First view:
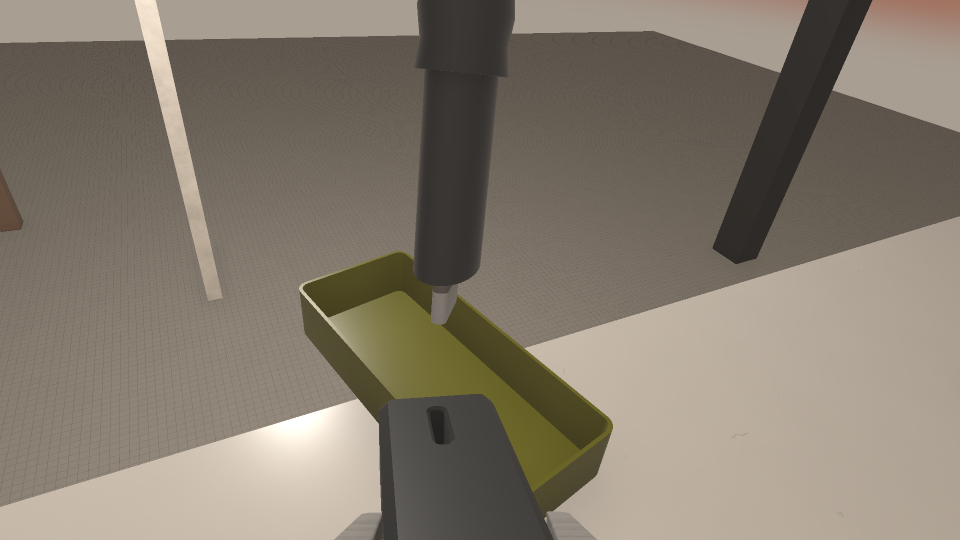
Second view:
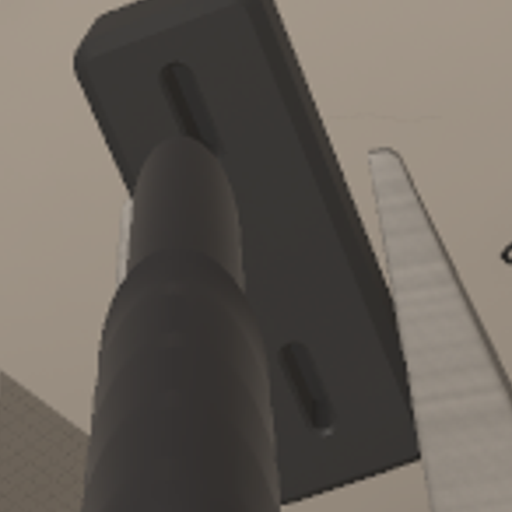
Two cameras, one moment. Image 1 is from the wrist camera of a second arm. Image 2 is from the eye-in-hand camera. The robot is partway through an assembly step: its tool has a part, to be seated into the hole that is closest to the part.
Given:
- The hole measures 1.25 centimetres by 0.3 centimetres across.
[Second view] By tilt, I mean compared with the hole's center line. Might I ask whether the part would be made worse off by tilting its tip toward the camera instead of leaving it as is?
Yes
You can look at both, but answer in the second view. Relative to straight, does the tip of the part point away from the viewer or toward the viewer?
toward
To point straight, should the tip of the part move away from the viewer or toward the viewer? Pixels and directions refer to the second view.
away
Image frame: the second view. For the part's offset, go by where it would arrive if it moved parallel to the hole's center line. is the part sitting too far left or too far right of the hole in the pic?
too far right
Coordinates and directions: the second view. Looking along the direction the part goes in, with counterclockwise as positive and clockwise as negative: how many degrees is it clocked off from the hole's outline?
-19°
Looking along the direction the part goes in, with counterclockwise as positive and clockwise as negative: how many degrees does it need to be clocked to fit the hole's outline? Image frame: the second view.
19°
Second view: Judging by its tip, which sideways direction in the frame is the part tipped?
Left
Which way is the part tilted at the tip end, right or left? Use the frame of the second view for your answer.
Left
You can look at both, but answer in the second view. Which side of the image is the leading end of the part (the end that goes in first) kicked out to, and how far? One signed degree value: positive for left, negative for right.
5°
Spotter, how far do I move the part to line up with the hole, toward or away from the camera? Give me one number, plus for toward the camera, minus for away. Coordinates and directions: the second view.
+2.3 mm
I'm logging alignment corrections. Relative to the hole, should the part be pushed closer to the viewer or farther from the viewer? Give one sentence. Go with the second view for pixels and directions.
It should be pushed closer to the viewer.
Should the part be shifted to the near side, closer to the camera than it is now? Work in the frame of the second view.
Yes
